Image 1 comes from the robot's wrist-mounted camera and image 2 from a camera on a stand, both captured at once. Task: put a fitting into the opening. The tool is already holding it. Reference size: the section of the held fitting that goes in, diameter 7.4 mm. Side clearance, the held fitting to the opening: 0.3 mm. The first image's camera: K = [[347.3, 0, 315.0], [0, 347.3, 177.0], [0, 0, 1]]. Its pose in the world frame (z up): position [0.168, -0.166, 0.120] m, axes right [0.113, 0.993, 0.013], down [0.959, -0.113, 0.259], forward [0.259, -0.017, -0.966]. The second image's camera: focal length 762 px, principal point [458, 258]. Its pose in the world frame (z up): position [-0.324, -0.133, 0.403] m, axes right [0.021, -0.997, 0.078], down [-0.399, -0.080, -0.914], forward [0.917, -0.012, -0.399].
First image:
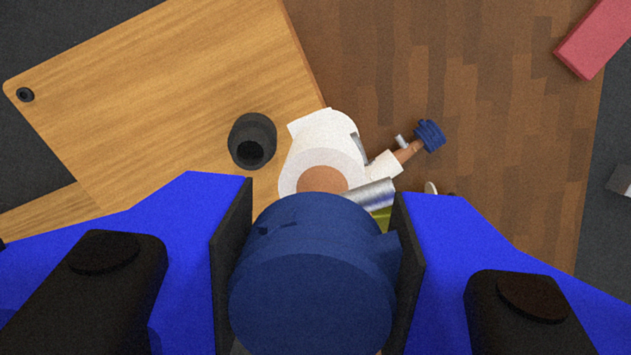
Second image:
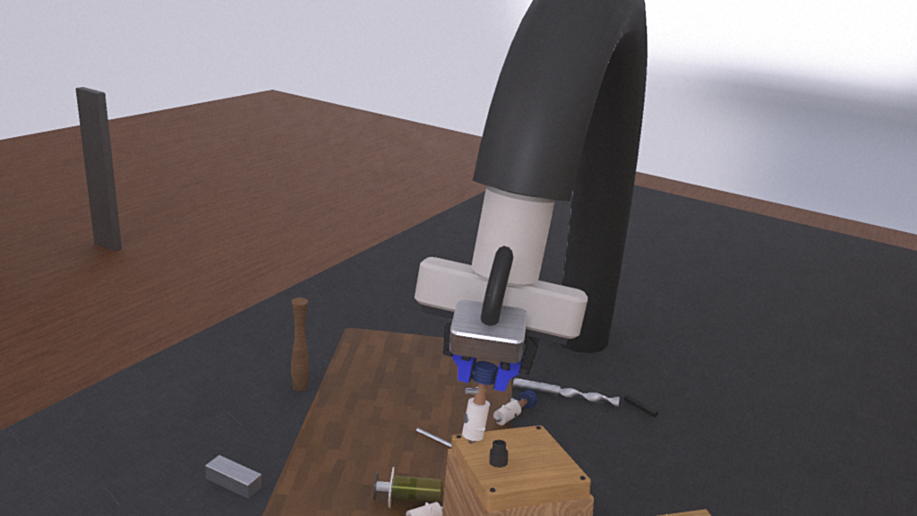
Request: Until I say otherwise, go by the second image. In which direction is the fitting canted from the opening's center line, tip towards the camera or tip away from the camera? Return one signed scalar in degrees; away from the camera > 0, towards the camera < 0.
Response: 1

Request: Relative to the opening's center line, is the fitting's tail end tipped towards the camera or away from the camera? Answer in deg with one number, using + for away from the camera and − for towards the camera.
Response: -1

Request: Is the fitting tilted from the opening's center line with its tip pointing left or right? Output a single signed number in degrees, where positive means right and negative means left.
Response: -9

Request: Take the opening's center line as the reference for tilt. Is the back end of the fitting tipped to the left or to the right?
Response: right

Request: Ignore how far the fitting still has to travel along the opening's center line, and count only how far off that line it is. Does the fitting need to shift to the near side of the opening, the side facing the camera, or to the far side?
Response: far

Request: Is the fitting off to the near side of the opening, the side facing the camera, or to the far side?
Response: near

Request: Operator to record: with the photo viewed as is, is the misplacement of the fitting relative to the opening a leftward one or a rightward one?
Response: Leftward

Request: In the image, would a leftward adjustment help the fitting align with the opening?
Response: No
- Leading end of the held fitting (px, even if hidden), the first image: [328, 133]
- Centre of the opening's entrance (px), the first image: [250, 153]
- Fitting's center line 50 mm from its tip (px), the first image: [318, 228]
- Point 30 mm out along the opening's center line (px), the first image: [238, 204]
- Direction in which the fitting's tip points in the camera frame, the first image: [0.06, -0.41, 0.91]
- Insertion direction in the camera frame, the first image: [-0.09, -0.42, 0.90]
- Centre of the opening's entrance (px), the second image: [499, 442]
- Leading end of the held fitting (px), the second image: [471, 443]
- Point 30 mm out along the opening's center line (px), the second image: [500, 408]
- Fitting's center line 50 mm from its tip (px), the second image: [482, 386]
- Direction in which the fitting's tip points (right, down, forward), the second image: [-0.17, 0.95, 0.25]
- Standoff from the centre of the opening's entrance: 0.4 mm
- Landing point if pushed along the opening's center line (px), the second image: [471, 443]
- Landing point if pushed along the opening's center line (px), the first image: [327, 132]

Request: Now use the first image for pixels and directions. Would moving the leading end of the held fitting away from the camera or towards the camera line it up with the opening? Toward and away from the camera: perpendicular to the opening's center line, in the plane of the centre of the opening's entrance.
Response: Away

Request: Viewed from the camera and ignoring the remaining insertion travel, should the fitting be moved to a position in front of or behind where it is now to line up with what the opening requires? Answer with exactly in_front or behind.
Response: behind
